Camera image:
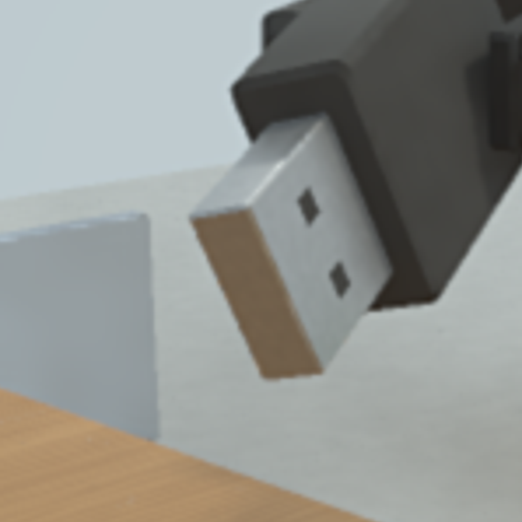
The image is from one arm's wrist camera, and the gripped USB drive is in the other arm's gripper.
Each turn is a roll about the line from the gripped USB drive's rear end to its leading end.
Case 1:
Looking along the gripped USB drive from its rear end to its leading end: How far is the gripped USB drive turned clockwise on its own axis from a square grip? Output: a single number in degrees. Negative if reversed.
15
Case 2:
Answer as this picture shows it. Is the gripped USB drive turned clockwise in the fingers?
no
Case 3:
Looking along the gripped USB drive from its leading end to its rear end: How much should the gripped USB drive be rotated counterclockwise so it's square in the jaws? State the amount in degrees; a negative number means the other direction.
-15
